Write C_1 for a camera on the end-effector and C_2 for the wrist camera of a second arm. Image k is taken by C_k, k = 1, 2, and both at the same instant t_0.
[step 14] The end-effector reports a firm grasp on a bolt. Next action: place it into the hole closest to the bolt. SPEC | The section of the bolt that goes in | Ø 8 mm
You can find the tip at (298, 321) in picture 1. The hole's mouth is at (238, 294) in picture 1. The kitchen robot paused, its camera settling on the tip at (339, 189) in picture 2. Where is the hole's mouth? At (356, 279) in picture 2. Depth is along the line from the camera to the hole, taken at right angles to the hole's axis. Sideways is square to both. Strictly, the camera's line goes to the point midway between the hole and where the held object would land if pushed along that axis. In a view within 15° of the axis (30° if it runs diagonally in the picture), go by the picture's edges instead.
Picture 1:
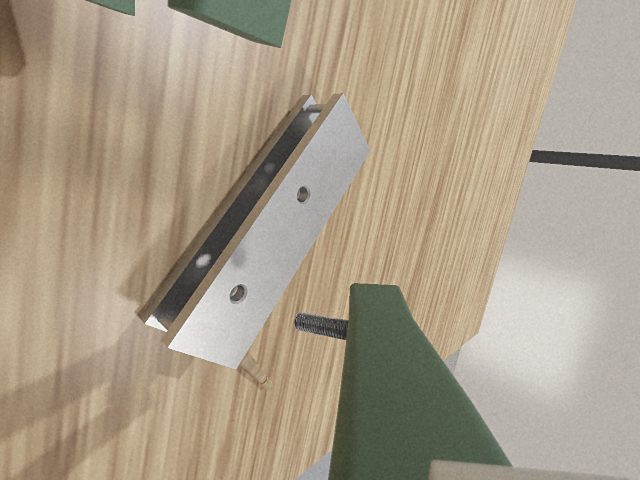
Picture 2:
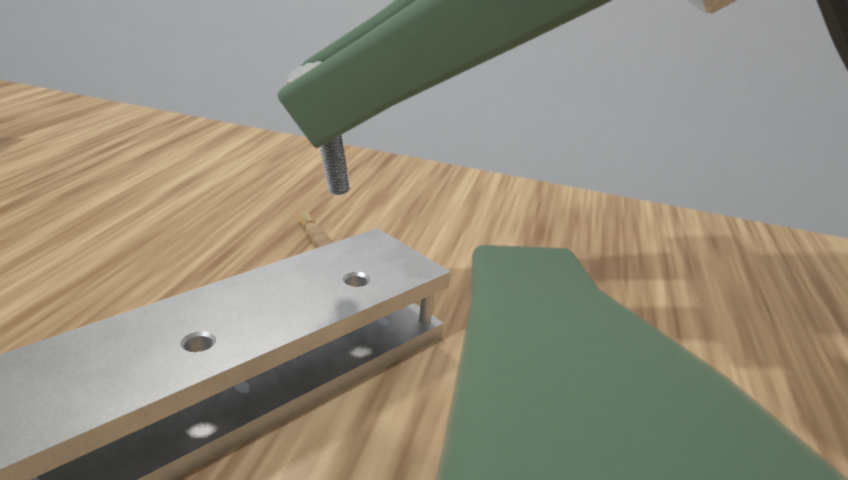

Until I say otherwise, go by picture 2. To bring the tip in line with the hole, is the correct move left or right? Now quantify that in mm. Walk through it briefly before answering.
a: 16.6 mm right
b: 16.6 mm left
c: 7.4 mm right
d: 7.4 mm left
Tip at (339, 189), hole at (356, 279)
Gap along the axis ≈ 34.0 mm
Pushed straight in, it lands at (336, 273)
Its miss has a component of 20.3 px left
Scale that way ≈ 2.73 px/mm
Offset = 20.3 / 2.73 = 7.4 mm
Answer: c

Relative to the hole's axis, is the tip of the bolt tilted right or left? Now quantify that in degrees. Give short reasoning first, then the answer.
Tip at (339, 189)
10 mm back along its center line: (334, 165)
If it were straight, that would be at (340, 162)
The difference has a component of 5.2 px left
At about 3.01 px/mm, that's 5.2 / 3.01 = 1.7 mm
Its tail end leans asin(1.7 / 10) = 10° that way, so its tip points right
Answer: 10 deg right

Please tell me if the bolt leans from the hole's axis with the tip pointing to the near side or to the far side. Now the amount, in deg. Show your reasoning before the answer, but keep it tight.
Tip at (339, 189)
10 mm back along its center line: (334, 165)
If it were straight, that would be at (340, 162)
The difference has a component of 2.1 px to the near side
At about 1.1 px/mm, that's 2.1 / 1.1 = 1.9 mm
Its tail end leans asin(1.9 / 10) = 11° that way, so its tip points to the far side
Answer: 11 deg to the far side

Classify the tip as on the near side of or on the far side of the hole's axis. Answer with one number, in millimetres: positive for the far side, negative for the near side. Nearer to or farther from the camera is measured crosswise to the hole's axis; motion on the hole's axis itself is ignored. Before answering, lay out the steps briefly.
Picture 2: tip at (339, 189), hole at (356, 279)
Picture 1: tip at (298, 321), hole at (238, 294)
Let g be the gap along the axis, d the offset away from picture 2's camera, and s the offset to the right in picture 2
s ≈ -7.4 mm
In picture 2 it looks 30.6 mm out along the axis: 0.85 g + 0.53 d + 0.01 s = 30.6
In picture 1 it looks -3.5 mm across the axis (down is positive): 0.62 d + 0.78 s = -3.5
Solving: g = 33.8 mm, d = 3.7 mm
Answer: 3.7
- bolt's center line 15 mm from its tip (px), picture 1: (327, 326)
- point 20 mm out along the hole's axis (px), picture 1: (264, 309)
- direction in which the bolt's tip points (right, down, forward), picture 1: [-0.83, -0.01, 0.56]
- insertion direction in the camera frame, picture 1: [-0.75, -0.25, 0.62]
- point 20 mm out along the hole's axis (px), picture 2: (359, 231)
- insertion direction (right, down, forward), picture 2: [-0.10, 0.88, 0.47]
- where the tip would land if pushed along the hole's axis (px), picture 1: (252, 293)
